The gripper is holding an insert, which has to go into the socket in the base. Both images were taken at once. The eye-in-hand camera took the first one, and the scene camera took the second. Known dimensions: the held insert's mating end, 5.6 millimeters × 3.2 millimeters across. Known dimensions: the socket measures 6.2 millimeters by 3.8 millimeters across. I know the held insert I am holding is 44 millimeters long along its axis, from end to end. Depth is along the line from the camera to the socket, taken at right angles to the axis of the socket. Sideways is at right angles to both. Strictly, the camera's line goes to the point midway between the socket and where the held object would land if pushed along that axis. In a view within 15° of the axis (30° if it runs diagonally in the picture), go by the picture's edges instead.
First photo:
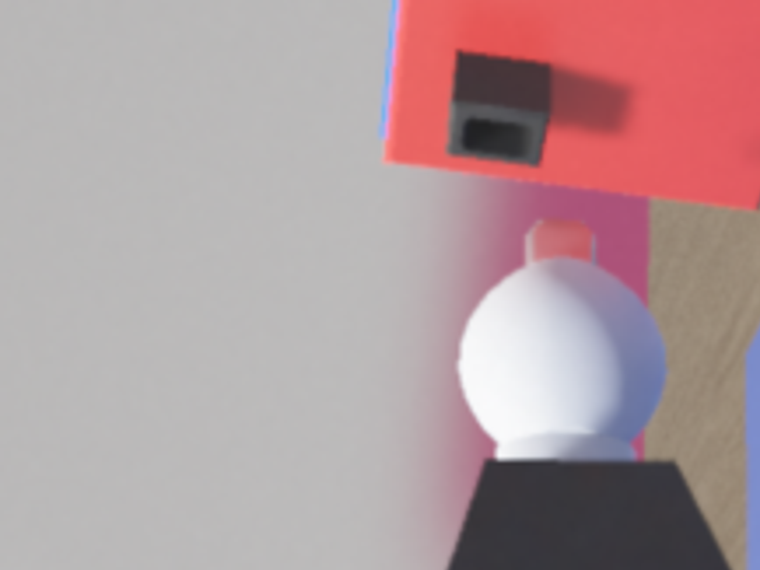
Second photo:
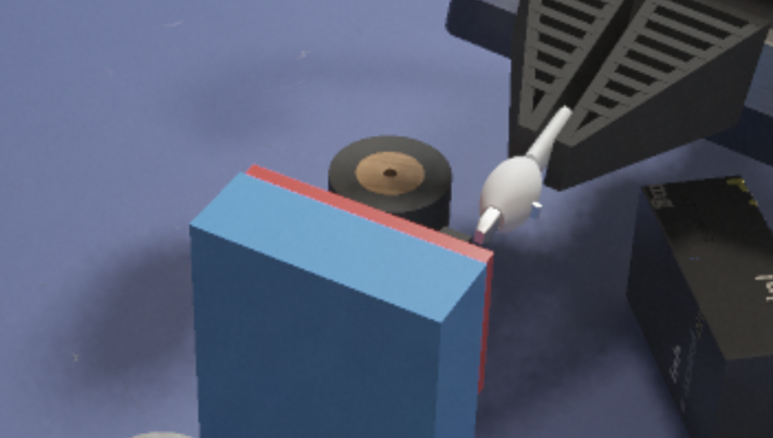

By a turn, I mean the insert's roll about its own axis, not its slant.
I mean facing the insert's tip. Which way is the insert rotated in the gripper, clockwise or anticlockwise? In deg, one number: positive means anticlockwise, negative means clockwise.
0
